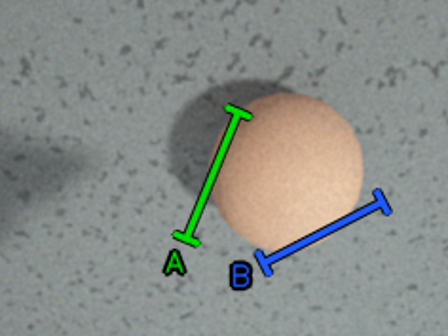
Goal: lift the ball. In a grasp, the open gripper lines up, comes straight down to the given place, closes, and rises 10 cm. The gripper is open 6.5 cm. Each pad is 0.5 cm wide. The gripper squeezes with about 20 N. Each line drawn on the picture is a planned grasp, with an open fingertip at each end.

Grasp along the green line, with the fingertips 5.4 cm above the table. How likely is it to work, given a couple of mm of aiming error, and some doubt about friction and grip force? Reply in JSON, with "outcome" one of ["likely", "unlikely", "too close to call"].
{"outcome": "unlikely"}
